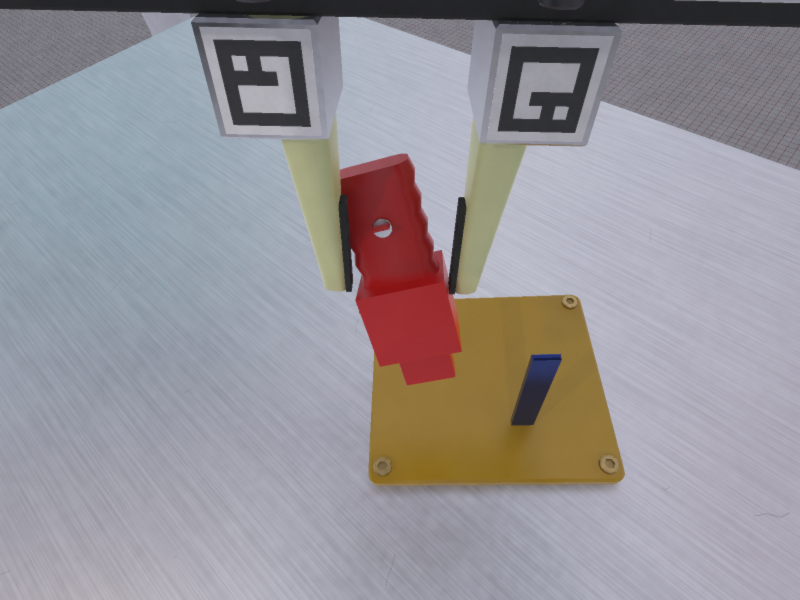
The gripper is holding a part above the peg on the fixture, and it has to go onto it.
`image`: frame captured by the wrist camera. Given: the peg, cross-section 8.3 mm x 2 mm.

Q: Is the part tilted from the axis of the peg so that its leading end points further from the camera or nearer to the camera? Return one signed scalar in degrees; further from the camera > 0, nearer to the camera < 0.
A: -20
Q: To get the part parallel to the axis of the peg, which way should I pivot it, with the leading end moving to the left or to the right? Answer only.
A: left
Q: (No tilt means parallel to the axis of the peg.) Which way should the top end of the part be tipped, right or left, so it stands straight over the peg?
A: It should be tipped right.
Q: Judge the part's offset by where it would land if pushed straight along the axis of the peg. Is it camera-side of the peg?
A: Yes.
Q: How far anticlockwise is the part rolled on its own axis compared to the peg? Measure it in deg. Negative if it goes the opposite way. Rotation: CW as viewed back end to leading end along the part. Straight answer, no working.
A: 2
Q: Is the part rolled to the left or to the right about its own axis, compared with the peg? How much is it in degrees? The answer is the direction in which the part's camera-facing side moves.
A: right, 2°
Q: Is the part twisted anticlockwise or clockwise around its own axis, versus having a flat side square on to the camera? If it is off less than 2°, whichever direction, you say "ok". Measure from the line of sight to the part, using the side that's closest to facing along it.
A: clockwise
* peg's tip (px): (546,356)
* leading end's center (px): (430,373)
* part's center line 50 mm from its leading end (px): (378,202)
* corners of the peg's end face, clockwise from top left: (533,355), (559,354), (560,357), (534,358)
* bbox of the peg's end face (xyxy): [533, 354, 560, 358]
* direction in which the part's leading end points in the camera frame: [0.26, 0.83, 0.49]
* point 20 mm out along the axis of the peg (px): (561,318)
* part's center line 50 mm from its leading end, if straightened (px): (424,252)
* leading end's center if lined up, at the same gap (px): (550,345)
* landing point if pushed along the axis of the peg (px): (431,382)
